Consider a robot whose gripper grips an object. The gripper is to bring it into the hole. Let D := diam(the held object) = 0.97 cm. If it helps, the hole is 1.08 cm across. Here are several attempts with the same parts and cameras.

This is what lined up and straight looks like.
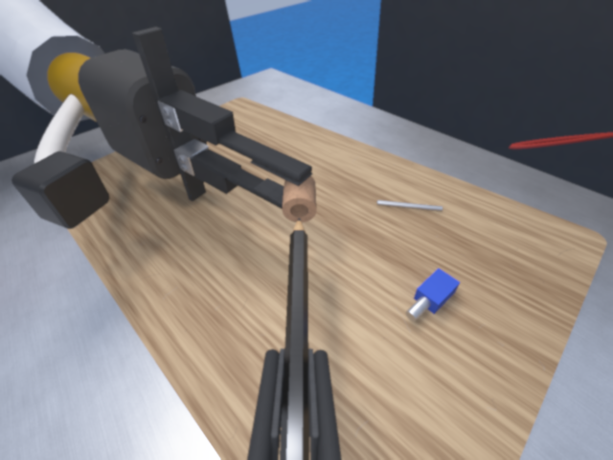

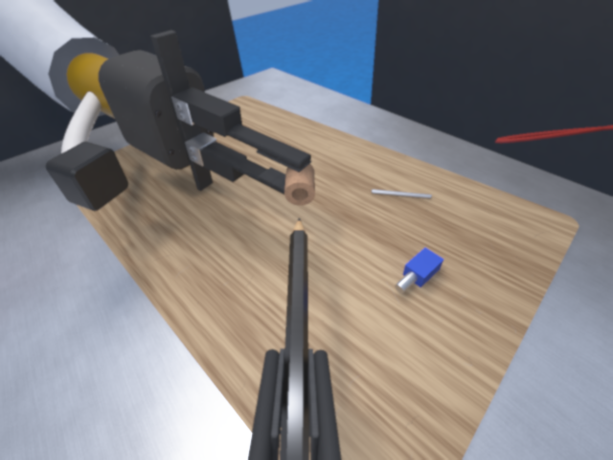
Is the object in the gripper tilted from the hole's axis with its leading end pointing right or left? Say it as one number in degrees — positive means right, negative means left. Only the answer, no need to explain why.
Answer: 0

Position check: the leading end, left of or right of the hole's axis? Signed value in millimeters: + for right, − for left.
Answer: 0

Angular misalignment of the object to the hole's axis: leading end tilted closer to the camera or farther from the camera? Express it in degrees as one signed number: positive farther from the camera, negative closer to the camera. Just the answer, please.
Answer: 0

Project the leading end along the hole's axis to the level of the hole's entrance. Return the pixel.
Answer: [299, 185]

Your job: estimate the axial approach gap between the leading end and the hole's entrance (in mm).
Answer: 30 mm

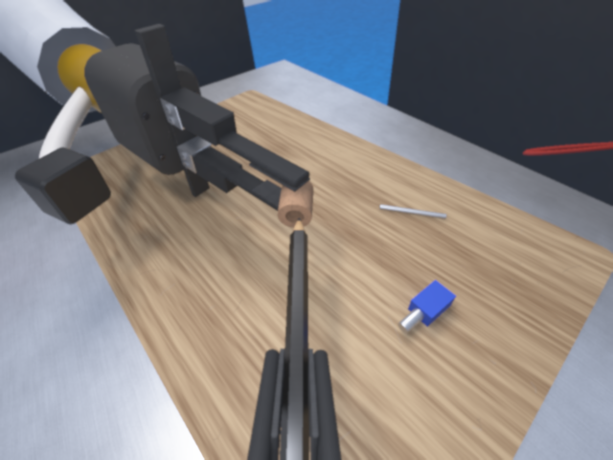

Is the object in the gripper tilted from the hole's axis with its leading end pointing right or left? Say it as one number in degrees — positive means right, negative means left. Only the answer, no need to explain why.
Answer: -3

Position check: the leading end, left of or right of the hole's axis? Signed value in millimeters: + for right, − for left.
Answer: 3

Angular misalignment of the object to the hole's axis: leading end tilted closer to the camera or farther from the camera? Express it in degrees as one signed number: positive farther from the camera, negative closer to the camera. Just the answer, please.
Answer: 2

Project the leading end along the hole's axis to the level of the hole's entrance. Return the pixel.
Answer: [299, 215]

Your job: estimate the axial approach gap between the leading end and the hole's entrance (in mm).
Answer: 2 mm

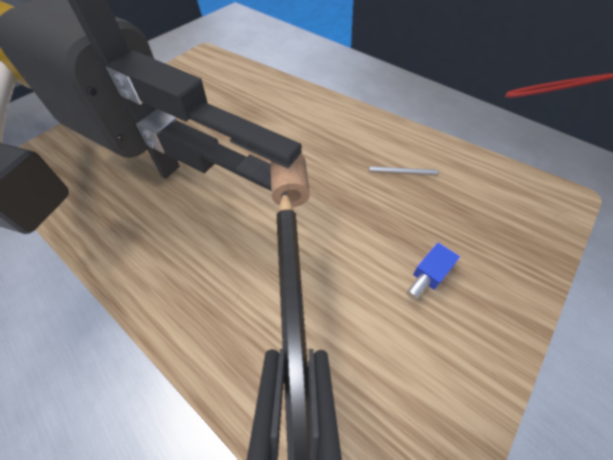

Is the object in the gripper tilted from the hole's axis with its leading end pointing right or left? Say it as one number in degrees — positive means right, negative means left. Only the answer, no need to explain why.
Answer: 1

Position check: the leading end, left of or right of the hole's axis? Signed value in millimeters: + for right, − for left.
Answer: -3

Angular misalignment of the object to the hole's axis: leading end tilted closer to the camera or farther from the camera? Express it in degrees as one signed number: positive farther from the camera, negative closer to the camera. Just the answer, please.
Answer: -7

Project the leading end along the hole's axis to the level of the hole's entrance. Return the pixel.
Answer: [284, 188]

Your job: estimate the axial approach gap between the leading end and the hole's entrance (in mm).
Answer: 2 mm

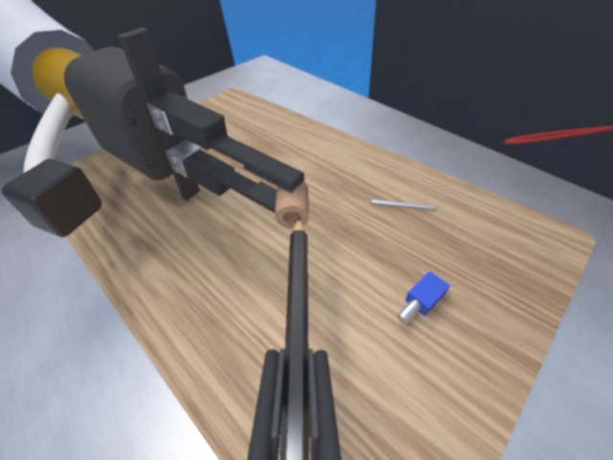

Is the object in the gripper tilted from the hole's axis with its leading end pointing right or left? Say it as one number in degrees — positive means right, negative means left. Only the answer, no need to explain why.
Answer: 1

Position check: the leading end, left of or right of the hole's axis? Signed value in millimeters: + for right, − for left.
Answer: 4

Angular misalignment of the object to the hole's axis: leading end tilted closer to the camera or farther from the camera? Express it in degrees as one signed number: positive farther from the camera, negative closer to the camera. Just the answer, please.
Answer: 3

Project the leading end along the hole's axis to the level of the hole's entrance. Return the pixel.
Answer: [299, 213]

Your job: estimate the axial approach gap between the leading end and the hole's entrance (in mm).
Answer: 4 mm

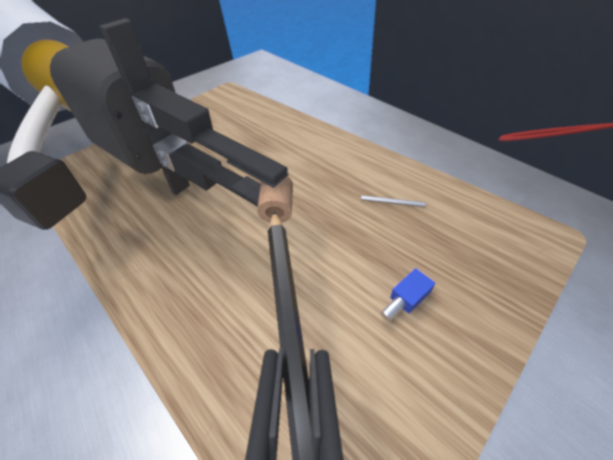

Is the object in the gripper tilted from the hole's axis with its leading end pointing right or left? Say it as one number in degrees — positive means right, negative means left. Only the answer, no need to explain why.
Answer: -9

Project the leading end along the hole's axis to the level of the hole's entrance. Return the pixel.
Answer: [274, 204]

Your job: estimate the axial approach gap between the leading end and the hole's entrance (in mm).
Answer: 6 mm

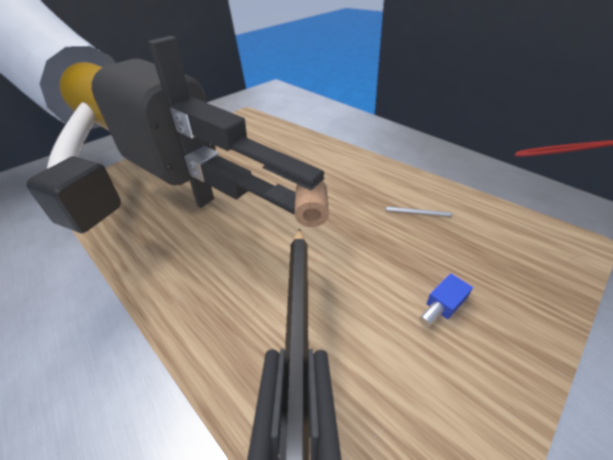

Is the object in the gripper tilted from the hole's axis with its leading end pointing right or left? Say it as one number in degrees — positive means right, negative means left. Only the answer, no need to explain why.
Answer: 0

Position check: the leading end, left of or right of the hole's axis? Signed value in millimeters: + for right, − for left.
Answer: -7

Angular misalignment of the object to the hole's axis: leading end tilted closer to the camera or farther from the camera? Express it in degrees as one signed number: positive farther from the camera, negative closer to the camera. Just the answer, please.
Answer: 4

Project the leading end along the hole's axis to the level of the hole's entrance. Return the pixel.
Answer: [299, 223]

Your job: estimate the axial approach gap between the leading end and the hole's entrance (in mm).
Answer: 5 mm

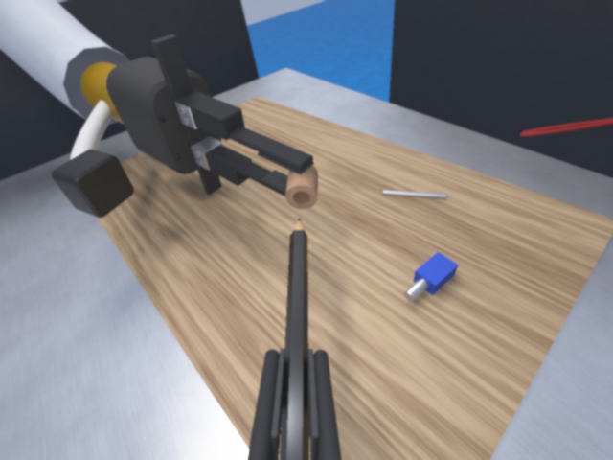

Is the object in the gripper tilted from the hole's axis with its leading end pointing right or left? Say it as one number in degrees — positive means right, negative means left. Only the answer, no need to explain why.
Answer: -2

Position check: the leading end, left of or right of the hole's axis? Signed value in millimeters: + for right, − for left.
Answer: 0

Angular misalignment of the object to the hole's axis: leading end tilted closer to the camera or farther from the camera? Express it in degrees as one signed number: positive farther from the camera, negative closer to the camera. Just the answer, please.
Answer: 0

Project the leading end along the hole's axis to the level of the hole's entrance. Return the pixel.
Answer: [301, 192]

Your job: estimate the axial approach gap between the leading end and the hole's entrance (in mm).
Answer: 22 mm
